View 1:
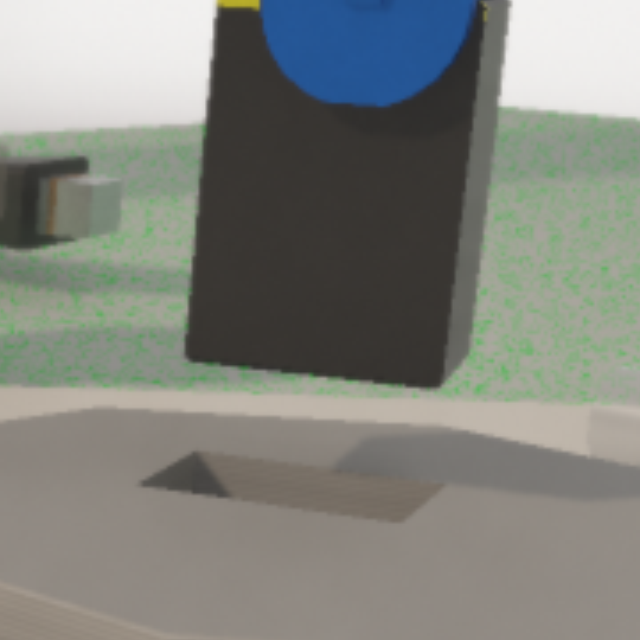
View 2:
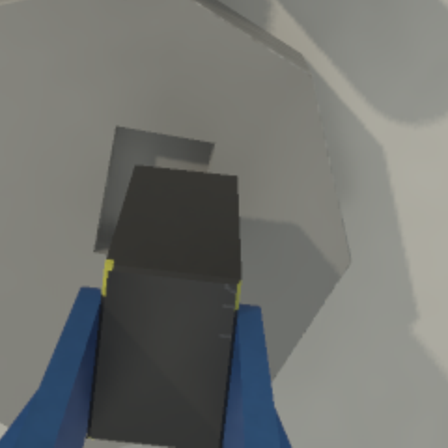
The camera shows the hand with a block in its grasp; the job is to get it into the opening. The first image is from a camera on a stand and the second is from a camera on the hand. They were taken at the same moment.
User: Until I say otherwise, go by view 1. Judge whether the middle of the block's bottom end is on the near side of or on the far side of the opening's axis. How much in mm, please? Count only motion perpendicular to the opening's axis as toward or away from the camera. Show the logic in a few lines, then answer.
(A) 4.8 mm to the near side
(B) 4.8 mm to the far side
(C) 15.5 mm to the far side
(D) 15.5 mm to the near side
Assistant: View 1: leading end at (328, 360), opening at (292, 484)
View 2: leading end at (179, 234), opening at (154, 197)
Let g be the gap along the axis, d the offset away from view 1's camera, and s the offset to the right in view 1
s ≈ 2.0 mm
In view 1 it looks 11.2 mm out along the axis: 0.98 g + 0.21 d = 11.2
In view 2 it looks 5.1 mm across the axis (right is positive): 0.97 d + 0.24 s = 5.1
Solving: g = 10.4 mm, d = 4.8 mm
=> B

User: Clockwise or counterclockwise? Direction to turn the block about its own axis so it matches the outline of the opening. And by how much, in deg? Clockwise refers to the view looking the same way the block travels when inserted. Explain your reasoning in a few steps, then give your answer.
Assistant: Across its leading end, its midline runs from (210, 347) to (449, 374)
Matched to the opening, that would run from (212, 346) to (448, 376)
So it's rolled about 4° counterclockwise
=> 4° clockwise

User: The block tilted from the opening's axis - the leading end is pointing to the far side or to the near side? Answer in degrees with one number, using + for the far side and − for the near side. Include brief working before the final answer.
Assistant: If it were straight, the block would be seen about 81° from end-on
It's seen about 80° from end-on
Its tail end leans 81 - 80 = 1° to the near side, so its leading end points to the far side
=> +1
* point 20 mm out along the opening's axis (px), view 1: (314, 259)
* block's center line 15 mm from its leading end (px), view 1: (345, 192)
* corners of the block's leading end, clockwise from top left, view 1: (190, 361), (229, 334), (462, 360), (436, 390)
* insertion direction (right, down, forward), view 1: [-0.04, 0.97, 0.24]
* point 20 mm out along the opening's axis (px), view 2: (144, 253)
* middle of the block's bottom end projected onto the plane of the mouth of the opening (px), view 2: (181, 207)
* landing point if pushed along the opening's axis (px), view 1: (316, 475)

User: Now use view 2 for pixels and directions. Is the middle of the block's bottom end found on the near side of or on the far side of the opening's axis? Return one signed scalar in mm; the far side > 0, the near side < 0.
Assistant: +1.0

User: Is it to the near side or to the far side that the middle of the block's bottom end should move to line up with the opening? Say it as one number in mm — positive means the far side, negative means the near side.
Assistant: -1.0

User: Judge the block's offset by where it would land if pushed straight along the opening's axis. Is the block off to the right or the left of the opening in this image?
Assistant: The right

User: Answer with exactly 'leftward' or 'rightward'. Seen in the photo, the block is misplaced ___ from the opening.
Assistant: rightward
